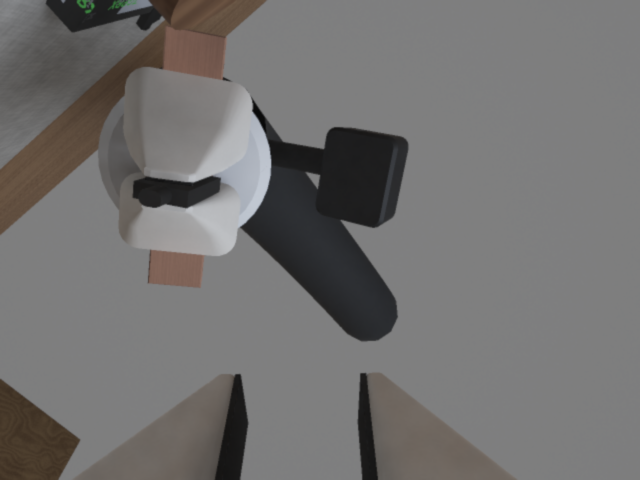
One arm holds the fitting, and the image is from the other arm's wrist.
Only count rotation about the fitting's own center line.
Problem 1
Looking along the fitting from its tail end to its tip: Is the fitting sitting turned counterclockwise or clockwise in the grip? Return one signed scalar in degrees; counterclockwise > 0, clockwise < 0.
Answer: 0

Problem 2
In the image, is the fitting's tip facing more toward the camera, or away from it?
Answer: Toward
